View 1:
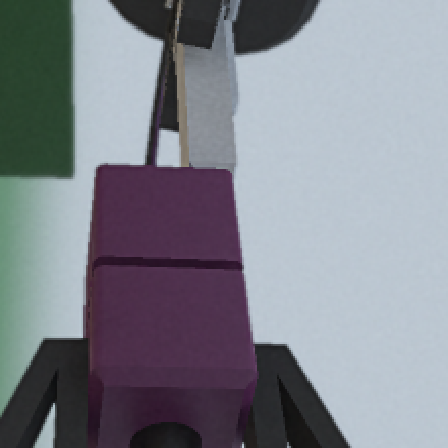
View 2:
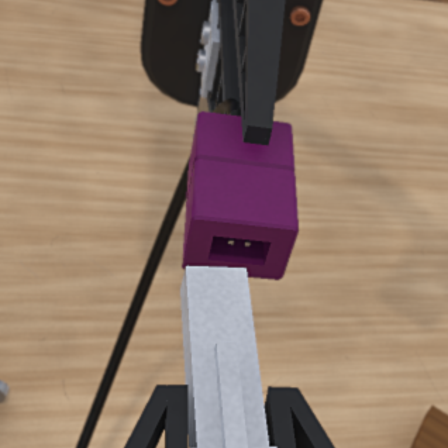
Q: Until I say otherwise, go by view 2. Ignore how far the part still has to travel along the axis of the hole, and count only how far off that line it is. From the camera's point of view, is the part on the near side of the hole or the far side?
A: The near side.

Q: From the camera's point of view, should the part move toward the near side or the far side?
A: Toward the far side.

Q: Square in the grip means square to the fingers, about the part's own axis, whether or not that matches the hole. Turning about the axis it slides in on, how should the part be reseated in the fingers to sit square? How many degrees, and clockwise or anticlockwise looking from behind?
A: 4 degrees anticlockwise

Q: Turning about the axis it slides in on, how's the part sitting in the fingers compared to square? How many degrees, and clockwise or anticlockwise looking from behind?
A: 4 degrees clockwise

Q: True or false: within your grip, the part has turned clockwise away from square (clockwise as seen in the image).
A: True

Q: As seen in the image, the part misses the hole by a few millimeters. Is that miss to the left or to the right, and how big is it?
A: To the left, 3.6 mm

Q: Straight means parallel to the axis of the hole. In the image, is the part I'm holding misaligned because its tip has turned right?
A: No

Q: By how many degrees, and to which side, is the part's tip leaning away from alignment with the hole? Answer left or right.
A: 6 degrees, left
